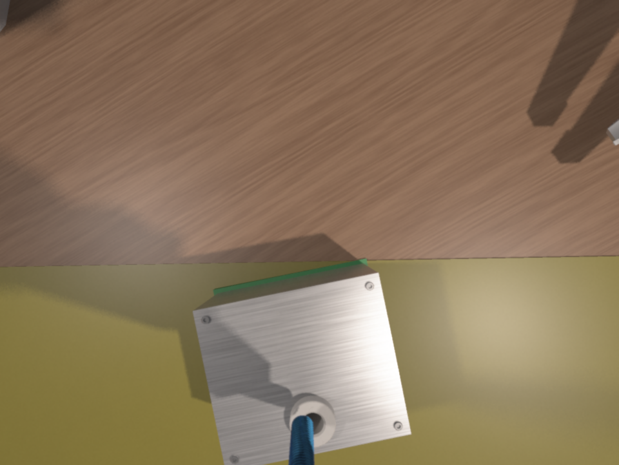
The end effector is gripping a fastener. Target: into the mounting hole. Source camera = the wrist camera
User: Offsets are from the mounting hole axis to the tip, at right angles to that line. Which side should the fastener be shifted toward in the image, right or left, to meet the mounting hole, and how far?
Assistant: Right, 4.8 mm

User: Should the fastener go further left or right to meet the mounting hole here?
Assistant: right

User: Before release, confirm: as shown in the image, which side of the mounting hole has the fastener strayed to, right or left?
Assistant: Left

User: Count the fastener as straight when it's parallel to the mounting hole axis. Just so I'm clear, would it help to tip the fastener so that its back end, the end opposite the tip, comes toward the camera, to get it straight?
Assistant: Yes

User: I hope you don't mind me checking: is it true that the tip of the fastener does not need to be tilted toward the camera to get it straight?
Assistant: Yes

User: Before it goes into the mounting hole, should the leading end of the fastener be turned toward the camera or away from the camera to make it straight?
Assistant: away

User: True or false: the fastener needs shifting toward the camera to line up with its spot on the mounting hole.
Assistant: False

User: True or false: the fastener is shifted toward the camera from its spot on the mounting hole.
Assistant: True
